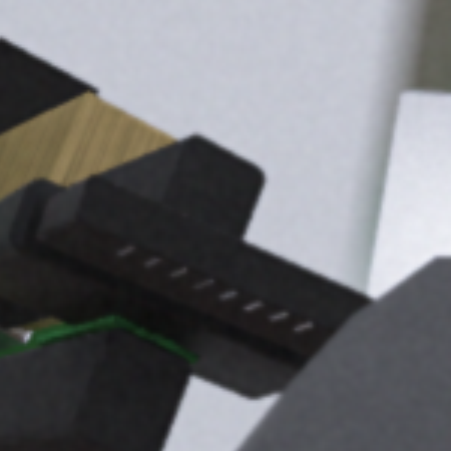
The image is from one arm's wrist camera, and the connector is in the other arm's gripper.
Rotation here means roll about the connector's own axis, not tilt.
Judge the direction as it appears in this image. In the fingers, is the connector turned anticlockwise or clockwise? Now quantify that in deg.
Anticlockwise, 3°
